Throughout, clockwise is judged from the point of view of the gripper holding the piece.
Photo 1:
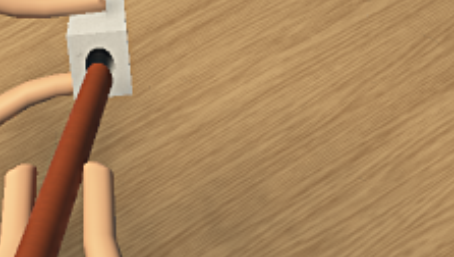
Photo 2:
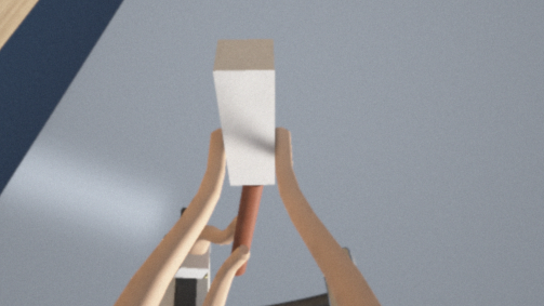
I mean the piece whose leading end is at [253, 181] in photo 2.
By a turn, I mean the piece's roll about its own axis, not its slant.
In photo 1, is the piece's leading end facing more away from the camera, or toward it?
away
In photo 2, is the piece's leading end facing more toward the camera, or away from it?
toward
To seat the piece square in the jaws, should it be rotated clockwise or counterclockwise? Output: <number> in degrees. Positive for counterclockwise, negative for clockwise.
-3.4
